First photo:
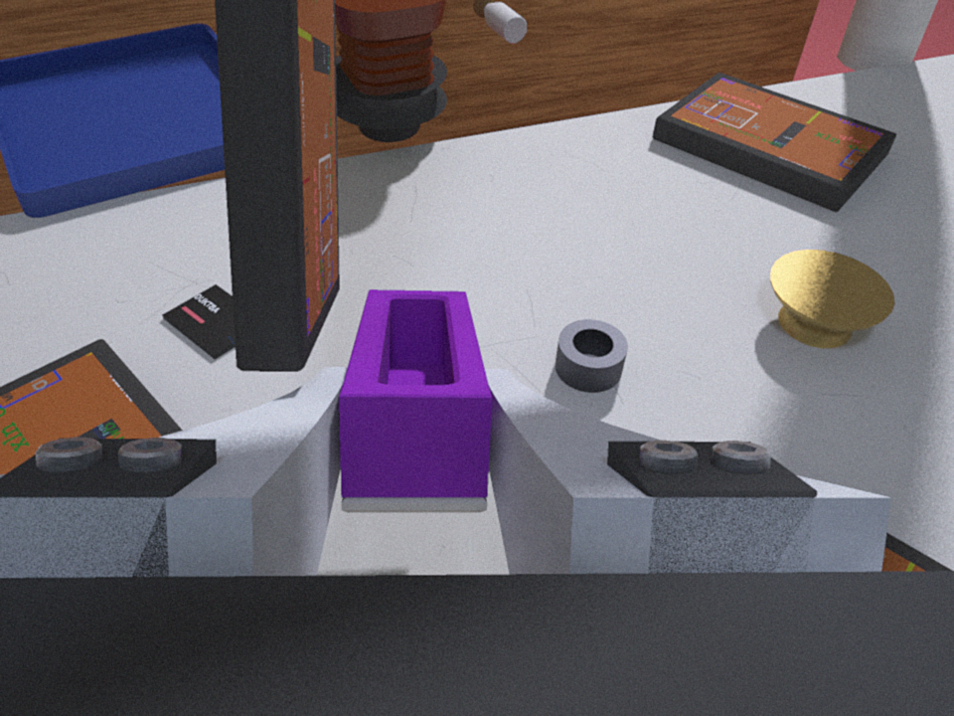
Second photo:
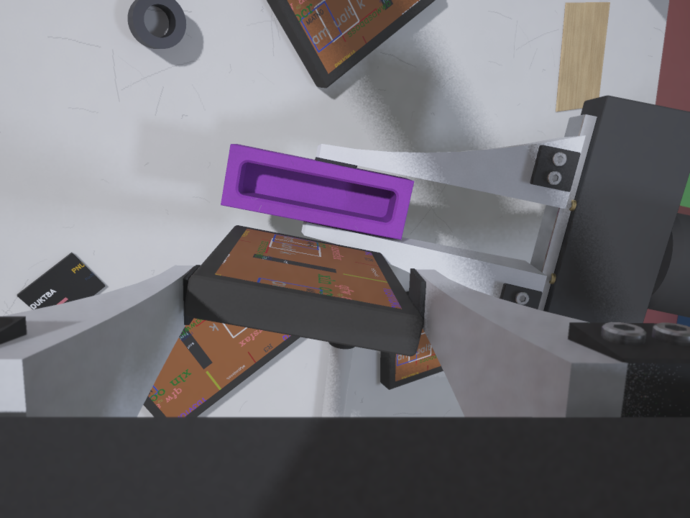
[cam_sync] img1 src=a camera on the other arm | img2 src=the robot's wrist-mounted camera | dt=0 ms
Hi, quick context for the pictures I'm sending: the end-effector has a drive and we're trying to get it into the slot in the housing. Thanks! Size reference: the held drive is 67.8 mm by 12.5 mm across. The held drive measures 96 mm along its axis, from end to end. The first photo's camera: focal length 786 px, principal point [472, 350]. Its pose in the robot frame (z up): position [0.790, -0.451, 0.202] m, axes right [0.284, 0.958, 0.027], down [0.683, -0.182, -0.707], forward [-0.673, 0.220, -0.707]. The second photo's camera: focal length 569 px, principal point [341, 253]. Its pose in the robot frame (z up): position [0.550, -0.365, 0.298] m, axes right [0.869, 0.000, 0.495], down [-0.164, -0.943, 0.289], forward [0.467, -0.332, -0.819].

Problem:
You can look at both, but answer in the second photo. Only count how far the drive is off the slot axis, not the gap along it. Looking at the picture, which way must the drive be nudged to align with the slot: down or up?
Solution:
Up
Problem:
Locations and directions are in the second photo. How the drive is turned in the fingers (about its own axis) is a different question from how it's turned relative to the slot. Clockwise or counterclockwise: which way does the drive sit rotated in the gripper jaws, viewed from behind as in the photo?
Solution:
Clockwise
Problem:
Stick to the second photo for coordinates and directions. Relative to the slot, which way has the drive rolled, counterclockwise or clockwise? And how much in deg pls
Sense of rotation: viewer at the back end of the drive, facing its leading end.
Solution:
0°
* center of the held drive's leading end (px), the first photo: [297, 323]
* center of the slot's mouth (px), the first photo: [417, 331]
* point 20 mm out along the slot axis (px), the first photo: [418, 243]
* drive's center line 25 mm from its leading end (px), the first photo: [293, 211]
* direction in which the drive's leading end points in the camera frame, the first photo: [-0.03, 0.95, 0.30]
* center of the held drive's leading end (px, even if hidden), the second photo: [307, 252]
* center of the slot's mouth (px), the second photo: [317, 193]
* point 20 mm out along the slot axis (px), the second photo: [318, 197]
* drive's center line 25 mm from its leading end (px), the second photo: [306, 264]
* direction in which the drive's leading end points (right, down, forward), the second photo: [-0.06, -0.20, 0.98]
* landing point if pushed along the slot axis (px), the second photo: [307, 251]
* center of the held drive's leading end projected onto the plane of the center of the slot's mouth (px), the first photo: [297, 329]
